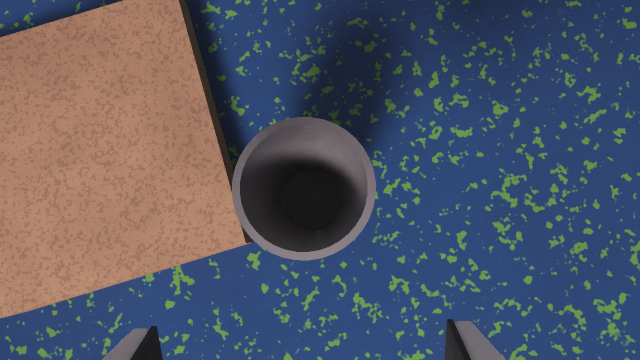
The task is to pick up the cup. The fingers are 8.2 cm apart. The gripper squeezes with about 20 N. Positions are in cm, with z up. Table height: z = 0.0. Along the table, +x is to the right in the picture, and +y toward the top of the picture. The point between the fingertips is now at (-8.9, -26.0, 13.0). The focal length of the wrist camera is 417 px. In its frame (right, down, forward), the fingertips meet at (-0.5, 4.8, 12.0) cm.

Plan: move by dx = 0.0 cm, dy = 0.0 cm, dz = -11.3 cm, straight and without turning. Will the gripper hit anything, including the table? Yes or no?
No

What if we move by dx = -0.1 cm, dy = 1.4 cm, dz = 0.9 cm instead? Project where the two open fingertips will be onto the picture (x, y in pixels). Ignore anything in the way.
(146, 303) and (447, 296)
